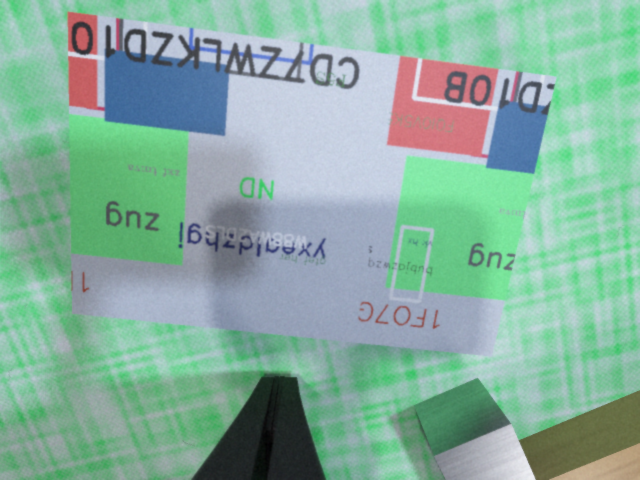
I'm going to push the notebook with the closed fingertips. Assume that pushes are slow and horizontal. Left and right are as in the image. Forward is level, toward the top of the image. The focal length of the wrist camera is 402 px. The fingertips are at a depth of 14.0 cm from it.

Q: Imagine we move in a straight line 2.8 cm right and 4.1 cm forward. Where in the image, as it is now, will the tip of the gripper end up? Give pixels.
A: [361, 287]

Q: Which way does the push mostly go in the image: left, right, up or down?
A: up

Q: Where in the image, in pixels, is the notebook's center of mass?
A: [301, 199]

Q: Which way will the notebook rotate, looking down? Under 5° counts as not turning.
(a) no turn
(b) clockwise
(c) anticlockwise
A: c
